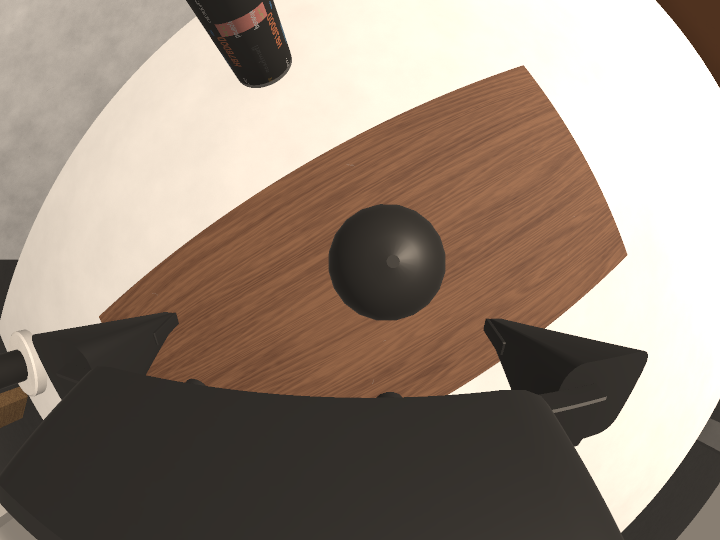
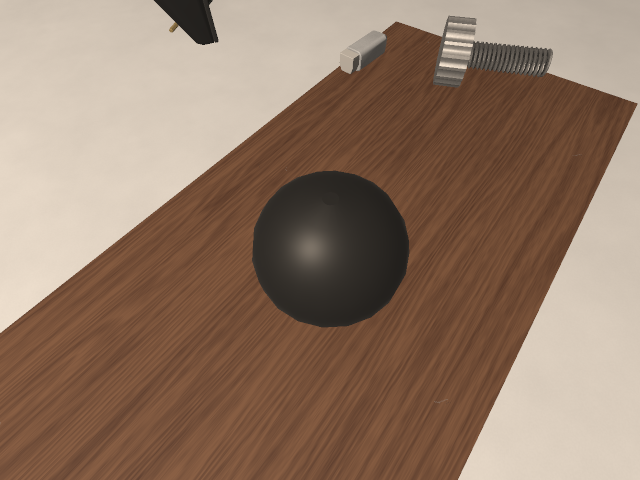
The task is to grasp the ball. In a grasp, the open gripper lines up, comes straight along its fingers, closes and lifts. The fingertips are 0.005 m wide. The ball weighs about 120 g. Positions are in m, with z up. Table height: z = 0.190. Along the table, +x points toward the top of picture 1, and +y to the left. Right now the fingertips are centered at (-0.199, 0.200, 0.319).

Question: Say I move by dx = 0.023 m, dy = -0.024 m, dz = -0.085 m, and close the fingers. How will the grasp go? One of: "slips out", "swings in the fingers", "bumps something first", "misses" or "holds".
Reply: holds
